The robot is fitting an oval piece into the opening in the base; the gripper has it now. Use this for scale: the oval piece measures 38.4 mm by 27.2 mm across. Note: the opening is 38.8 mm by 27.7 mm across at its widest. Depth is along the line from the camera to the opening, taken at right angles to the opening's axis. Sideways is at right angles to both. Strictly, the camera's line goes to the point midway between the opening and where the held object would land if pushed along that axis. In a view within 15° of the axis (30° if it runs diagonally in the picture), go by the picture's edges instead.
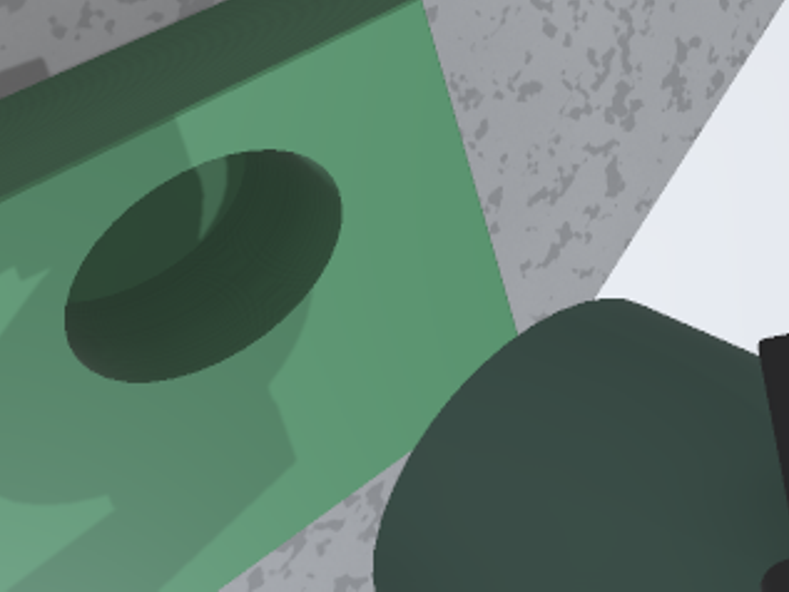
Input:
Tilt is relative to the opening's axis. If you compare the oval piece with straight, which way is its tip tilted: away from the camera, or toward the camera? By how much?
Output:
Toward the camera, 4 degrees
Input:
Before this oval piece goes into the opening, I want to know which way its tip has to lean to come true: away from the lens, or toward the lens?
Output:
Away from the lens
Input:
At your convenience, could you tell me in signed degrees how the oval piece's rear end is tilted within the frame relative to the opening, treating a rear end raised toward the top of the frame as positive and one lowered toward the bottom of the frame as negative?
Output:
+3°
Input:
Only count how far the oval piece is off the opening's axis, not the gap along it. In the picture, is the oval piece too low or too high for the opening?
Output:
It's too high in the picture.
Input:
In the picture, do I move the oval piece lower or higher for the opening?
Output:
Move it lower in the picture.
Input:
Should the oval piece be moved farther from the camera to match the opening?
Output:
No
